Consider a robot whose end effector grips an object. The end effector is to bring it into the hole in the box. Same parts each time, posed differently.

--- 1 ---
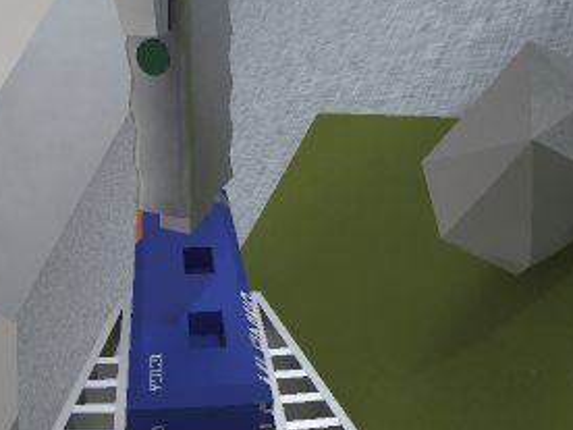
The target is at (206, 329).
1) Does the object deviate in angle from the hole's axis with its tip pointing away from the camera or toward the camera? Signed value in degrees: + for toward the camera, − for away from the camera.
0
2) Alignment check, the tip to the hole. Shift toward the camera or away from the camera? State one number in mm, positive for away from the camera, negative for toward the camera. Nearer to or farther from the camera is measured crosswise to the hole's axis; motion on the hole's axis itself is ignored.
-6
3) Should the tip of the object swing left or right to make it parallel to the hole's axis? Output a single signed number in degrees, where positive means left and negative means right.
0
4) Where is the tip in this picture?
(187, 218)
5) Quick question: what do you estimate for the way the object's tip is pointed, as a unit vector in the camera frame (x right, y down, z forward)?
[0.04, 0.90, 0.43]

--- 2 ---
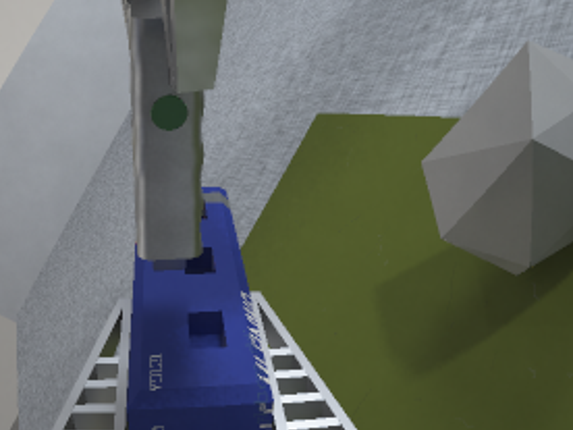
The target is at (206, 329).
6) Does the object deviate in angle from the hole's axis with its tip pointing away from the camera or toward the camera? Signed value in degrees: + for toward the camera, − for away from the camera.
-2
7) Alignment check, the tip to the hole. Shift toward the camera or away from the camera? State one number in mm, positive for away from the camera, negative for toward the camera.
-7
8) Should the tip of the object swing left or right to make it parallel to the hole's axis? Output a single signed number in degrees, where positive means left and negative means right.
-2
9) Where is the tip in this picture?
(167, 255)
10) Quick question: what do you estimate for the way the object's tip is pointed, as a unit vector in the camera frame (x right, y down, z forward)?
[0.01, 0.89, 0.46]

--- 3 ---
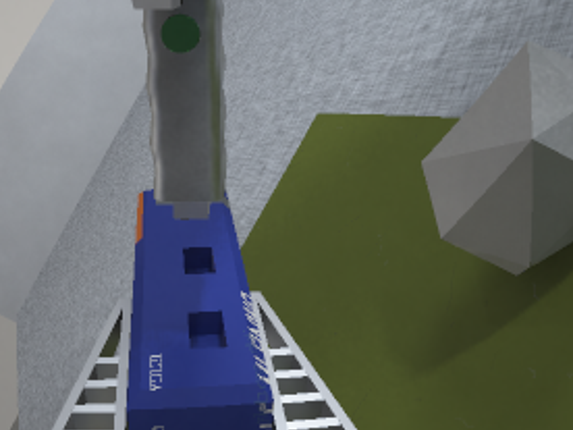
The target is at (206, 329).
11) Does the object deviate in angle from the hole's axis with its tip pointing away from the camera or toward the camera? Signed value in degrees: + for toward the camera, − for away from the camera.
0
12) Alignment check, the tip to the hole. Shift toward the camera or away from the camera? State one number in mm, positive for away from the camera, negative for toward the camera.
-3
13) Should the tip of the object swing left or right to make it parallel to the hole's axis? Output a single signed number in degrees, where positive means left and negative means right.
1
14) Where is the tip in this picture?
(193, 206)
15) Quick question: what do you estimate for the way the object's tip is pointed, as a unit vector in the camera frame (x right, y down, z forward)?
[0.05, 0.90, 0.43]

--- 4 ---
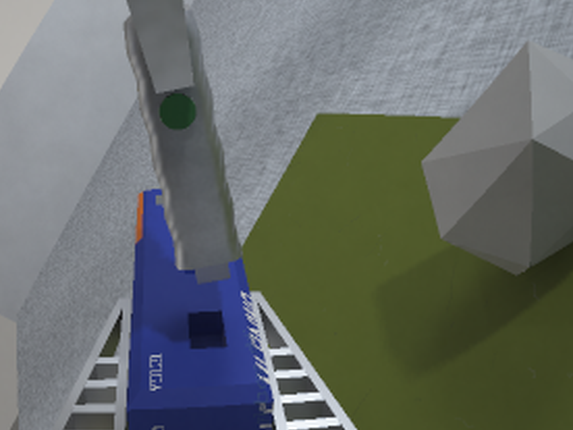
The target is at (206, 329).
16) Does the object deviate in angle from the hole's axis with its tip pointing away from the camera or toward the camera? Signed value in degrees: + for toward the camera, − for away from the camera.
5
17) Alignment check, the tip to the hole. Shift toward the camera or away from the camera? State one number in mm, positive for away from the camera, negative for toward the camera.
-2
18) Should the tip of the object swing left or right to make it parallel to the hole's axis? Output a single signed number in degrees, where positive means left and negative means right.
10
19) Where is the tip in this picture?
(212, 268)
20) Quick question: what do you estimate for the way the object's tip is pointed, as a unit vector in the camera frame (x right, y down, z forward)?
[0.21, 0.92, 0.35]

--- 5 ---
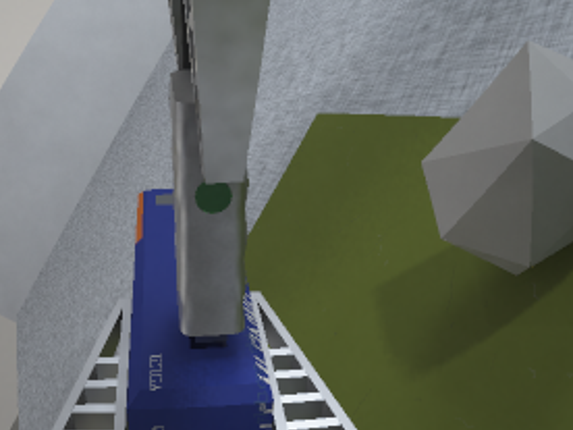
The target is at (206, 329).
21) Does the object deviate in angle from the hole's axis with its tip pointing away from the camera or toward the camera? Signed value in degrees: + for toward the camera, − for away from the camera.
0
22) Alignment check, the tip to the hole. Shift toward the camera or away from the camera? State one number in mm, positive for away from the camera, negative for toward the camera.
0
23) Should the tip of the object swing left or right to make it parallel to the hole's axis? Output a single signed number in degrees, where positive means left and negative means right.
0
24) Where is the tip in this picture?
(208, 325)
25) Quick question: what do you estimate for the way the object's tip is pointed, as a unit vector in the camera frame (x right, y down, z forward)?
[0.04, 0.90, 0.43]

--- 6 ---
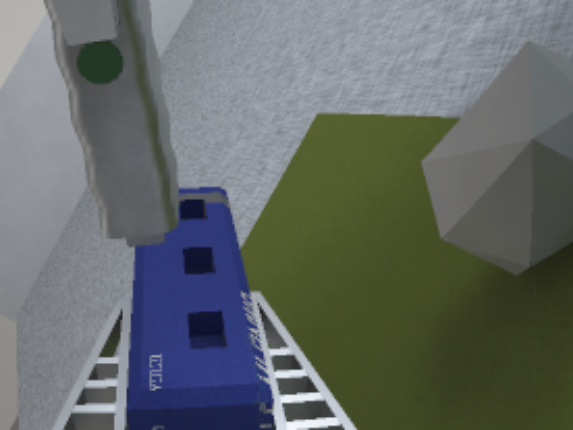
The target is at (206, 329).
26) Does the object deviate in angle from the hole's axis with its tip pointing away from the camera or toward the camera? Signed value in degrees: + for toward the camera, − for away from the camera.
-9
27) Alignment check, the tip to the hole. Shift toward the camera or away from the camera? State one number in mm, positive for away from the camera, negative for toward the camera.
6
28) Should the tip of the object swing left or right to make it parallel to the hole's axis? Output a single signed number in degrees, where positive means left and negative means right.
6
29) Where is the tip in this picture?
(147, 225)
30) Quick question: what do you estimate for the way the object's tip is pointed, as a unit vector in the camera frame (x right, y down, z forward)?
[0.15, 0.82, 0.56]

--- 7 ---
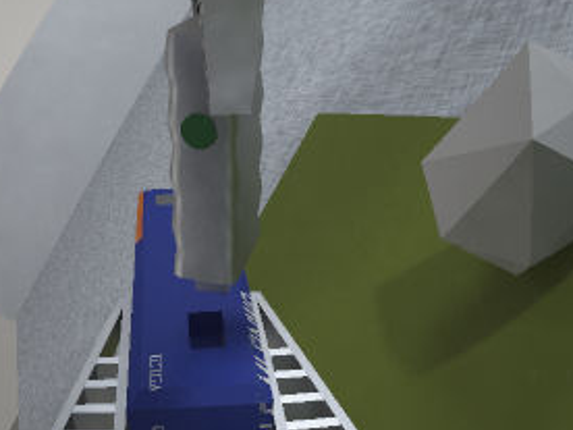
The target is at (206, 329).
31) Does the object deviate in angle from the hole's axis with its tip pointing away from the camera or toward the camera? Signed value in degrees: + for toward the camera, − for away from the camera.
0
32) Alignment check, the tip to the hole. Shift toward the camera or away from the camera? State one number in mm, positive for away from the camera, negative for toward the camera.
-2
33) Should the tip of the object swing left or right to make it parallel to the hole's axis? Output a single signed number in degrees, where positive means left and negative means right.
0
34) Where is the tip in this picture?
(219, 277)
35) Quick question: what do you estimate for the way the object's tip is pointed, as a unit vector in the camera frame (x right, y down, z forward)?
[0.04, 0.90, 0.44]

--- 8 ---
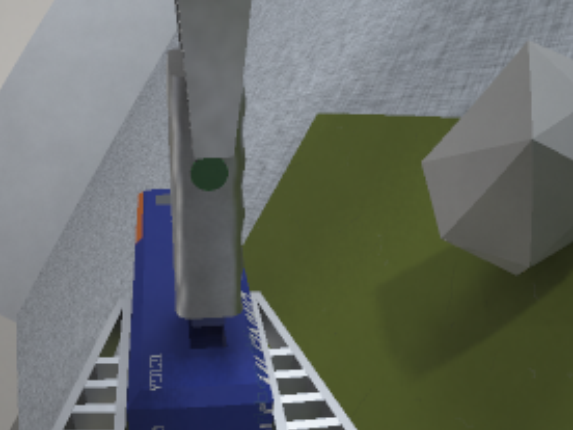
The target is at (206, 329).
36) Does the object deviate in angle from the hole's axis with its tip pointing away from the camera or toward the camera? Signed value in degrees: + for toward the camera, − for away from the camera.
0
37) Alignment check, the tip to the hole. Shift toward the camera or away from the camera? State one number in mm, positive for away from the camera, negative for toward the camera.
0
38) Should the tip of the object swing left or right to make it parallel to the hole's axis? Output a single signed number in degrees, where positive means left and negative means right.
0
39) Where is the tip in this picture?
(206, 310)
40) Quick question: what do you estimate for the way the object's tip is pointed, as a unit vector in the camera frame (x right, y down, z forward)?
[0.04, 0.90, 0.43]
